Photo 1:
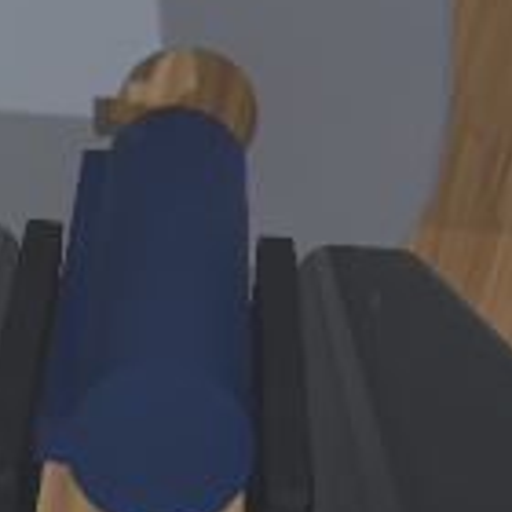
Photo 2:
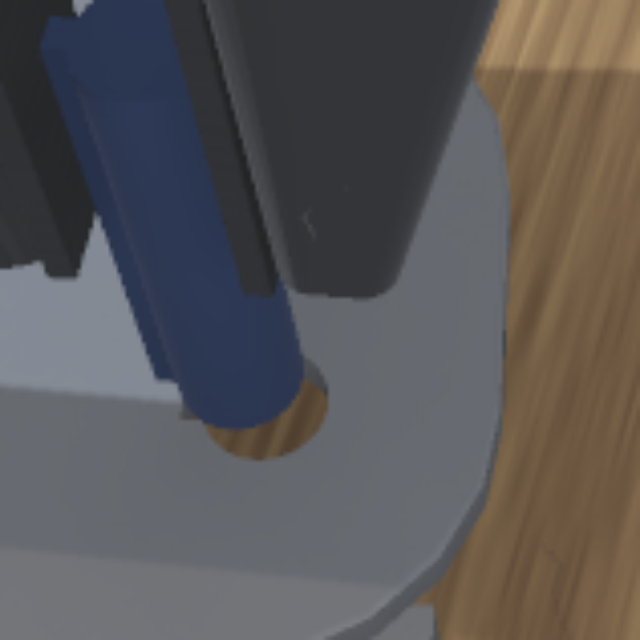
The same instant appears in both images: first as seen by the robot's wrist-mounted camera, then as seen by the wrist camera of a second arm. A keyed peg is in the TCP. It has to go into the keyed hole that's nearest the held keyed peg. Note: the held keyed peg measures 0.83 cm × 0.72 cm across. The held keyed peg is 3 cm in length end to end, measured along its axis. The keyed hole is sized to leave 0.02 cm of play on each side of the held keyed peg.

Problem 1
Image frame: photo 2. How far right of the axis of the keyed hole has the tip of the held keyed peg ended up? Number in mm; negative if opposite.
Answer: -0.9
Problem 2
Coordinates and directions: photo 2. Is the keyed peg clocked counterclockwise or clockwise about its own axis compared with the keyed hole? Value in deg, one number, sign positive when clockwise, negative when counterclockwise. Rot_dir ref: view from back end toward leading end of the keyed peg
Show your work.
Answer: Across its leading end, its midline runs from (169, 367) to (313, 380)
Matched to the keyed hole, that would run from (168, 373) to (314, 373)
So it's rolled about 6° clockwise
Answer: 6
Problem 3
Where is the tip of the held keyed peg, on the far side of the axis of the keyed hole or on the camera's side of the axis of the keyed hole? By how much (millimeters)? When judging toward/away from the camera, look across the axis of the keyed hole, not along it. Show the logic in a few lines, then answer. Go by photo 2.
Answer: Photo 2: leading end at (241, 373), keyed hole at (265, 402)
Photo 1: leading end at (176, 173), keyed hole at (186, 115)
Let g be the gap along the axis, d the offset away from photo 2's camera, and s the offset to the right in photo 2
s ≈ -0.9 mm
In photo 2 it looks 1.9 mm out along the axis: 0.52 g + 0.86 d + 0.01 s = 1.9
In photo 1 it looks 2.9 mm out along the axis: 0.33 g - 0.87 d - 0.38 s = 2.9
Solving: g = 5.2 mm, d = -1.0 mm
Answer: Camera's side, 1.0 mm
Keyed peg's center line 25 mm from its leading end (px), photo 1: (163, 394)
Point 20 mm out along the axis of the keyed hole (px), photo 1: (179, 263)
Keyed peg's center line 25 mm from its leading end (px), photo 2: (162, 102)
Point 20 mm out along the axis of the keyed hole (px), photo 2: (210, 207)
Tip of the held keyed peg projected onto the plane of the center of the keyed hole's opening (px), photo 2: (254, 421)
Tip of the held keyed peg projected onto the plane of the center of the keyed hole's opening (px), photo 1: (178, 137)
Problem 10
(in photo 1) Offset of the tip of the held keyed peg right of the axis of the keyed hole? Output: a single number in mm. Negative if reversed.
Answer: -0.4
